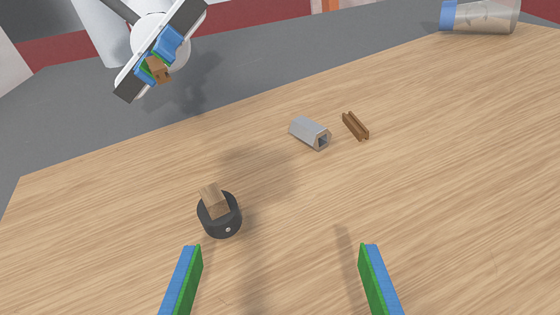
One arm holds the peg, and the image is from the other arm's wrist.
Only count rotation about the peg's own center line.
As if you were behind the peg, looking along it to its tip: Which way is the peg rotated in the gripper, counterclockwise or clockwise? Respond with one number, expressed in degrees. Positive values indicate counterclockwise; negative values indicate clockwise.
32
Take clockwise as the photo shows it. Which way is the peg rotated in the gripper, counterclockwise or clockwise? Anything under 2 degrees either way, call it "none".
Clockwise
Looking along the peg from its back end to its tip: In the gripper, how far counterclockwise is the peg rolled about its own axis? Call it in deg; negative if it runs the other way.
32
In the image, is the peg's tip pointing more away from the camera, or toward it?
Toward
